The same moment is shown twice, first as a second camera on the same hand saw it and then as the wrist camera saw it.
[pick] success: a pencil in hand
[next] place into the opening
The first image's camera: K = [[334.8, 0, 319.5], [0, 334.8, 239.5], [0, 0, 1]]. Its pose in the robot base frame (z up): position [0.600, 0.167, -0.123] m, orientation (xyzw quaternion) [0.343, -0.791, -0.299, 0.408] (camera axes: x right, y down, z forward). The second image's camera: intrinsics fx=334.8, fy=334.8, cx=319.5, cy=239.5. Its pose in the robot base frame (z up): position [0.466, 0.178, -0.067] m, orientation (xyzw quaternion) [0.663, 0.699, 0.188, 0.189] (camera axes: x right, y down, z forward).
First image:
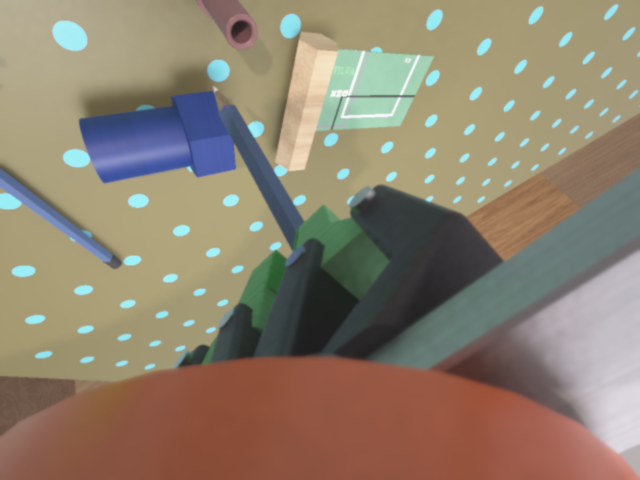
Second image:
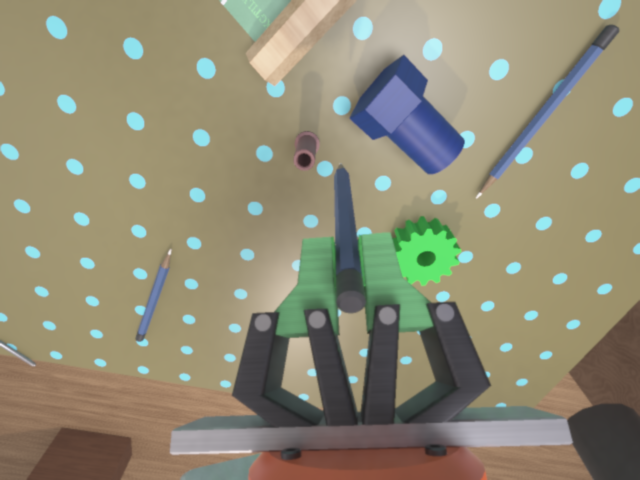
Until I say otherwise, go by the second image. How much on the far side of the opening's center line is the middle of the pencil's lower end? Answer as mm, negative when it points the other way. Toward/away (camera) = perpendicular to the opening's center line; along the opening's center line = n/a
-2.0
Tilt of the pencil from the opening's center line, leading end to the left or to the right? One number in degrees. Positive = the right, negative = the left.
1
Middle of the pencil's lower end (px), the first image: (214, 87)
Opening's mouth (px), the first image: (242, 33)
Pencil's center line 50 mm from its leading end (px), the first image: (261, 170)
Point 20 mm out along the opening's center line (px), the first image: (260, 58)
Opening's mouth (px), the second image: (304, 160)
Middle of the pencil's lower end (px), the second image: (340, 163)
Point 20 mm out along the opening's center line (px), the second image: (302, 172)
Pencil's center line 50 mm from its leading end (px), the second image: (343, 199)
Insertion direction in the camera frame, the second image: [0.02, -0.51, 0.86]
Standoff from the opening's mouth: 9.4 mm
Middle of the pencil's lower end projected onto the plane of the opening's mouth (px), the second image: (340, 158)
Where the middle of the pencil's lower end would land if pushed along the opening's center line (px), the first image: (207, 74)
